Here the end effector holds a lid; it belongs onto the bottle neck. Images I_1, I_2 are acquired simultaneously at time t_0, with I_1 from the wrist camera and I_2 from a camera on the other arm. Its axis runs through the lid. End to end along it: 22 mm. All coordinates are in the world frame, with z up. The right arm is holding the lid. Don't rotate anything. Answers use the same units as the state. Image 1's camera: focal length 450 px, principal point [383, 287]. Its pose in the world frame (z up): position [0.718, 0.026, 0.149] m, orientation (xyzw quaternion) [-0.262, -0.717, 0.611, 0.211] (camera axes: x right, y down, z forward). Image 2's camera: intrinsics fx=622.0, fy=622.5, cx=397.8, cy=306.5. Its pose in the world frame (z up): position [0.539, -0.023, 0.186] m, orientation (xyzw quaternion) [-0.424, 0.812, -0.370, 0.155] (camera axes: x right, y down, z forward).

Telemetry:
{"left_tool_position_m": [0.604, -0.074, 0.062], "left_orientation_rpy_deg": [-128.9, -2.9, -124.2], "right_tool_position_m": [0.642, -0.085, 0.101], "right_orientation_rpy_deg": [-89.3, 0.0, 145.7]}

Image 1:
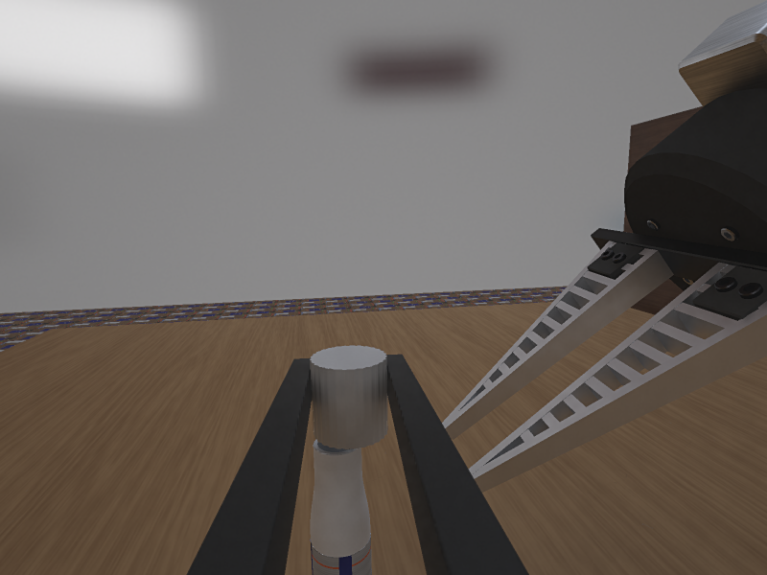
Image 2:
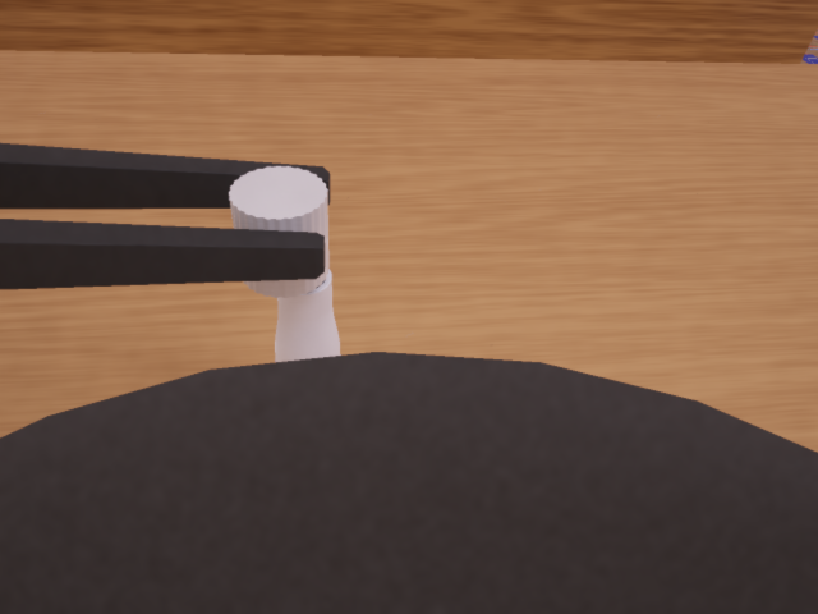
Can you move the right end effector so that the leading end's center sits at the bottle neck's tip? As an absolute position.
[0.643, -0.091, 0.095]
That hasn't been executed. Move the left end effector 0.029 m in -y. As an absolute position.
[0.604, -0.103, 0.062]
